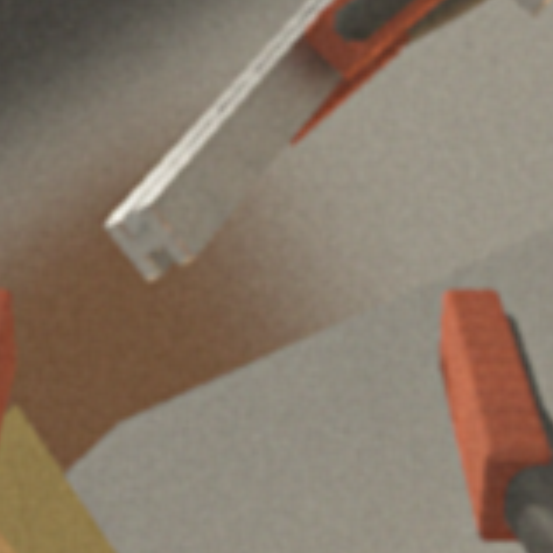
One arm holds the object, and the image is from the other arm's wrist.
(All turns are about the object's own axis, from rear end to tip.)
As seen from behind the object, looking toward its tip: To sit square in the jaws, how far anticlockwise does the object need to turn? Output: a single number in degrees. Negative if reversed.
-17.5
